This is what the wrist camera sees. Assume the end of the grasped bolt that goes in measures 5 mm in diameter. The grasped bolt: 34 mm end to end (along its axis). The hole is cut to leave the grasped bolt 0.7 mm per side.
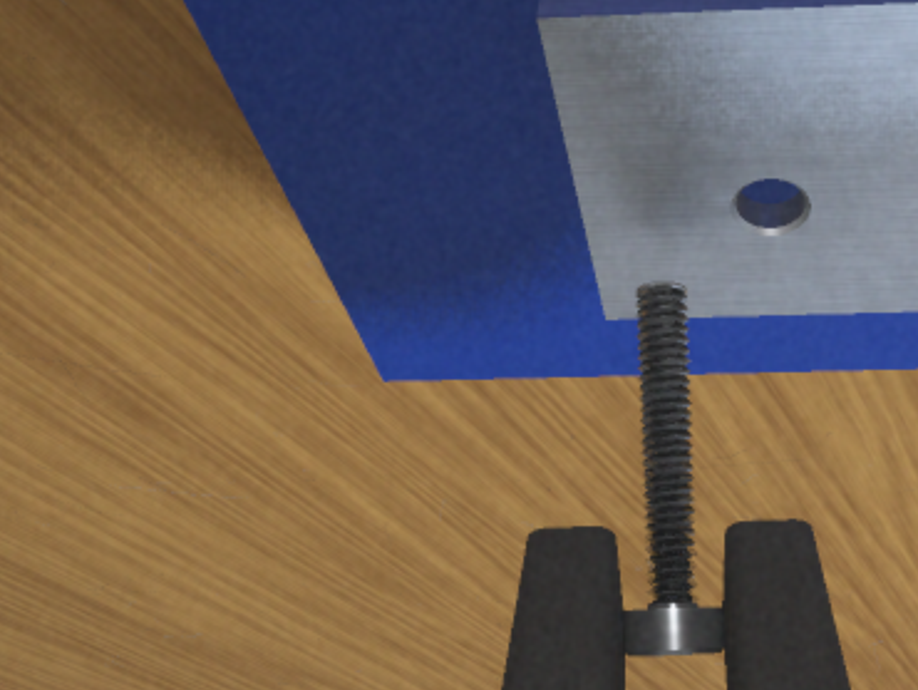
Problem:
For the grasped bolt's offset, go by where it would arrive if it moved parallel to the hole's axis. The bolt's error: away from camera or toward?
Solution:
Away from the camera.
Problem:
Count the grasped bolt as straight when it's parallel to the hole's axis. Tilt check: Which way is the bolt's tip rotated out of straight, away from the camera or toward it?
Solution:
The tip is rotated 24° toward the camera.
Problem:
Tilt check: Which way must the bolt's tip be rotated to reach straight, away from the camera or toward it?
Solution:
The tip must be rotated 24° away from the camera.
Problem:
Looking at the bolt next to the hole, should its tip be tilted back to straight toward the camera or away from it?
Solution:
Its tip should be tilted back away from the camera.
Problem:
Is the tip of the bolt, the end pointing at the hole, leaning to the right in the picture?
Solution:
No
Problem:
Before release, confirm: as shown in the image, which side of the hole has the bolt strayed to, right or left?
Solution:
Left
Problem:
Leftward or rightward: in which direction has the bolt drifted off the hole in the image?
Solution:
Leftward
